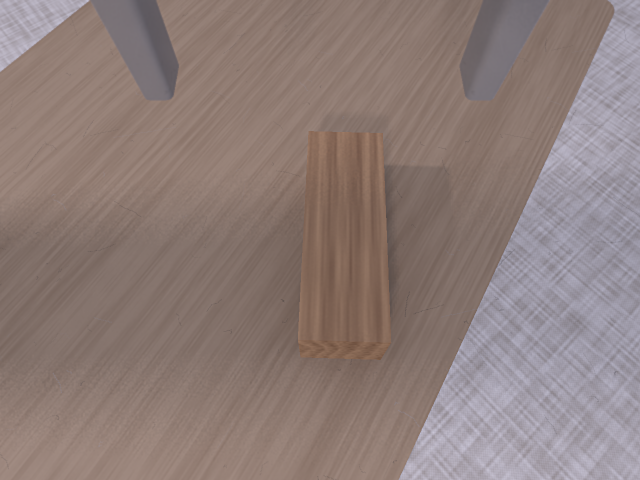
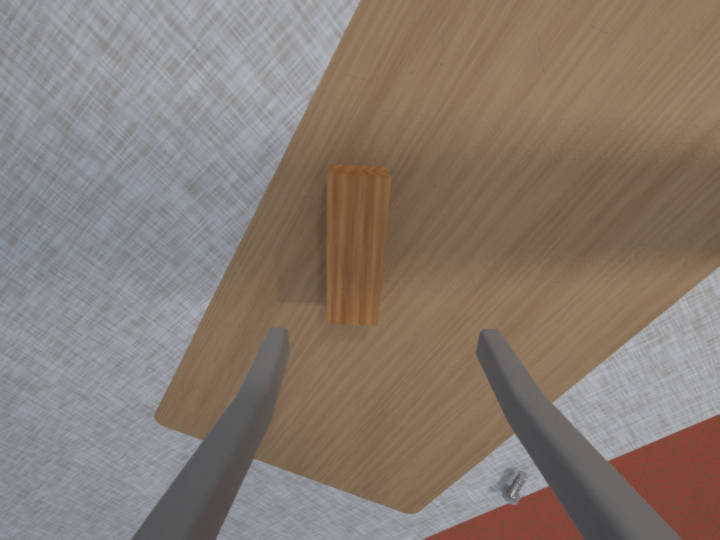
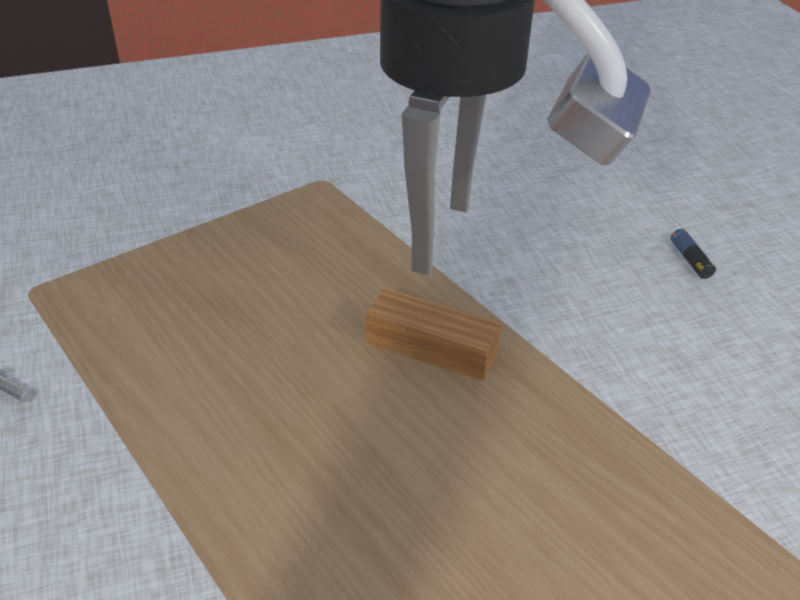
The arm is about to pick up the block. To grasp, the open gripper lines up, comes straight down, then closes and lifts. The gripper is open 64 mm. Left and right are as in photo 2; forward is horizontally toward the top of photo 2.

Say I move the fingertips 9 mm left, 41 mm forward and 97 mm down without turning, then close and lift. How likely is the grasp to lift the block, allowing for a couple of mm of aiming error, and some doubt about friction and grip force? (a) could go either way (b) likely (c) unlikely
a

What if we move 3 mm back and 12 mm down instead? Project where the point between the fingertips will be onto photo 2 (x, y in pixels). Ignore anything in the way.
[381, 327]

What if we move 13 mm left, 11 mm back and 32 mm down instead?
[348, 315]

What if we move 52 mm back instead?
[379, 443]

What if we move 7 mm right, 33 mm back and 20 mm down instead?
[393, 373]
